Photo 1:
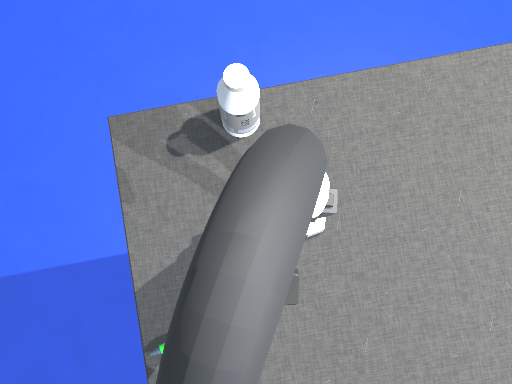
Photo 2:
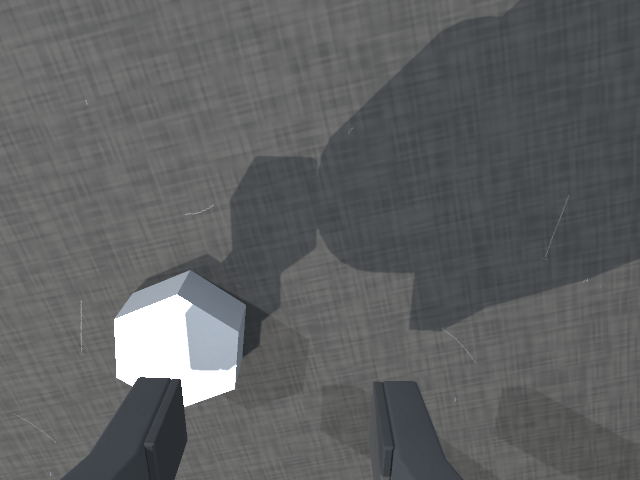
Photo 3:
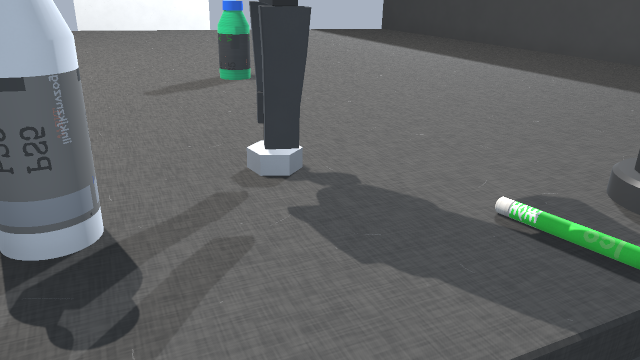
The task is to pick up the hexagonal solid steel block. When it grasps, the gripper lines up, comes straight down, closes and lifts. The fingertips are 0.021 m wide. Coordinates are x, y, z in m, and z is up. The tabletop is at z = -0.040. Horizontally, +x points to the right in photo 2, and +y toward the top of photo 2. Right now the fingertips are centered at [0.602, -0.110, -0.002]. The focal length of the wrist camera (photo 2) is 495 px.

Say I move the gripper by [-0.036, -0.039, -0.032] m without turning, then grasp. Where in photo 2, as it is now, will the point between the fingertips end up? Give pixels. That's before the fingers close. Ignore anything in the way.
[189, 433]

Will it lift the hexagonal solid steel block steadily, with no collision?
No
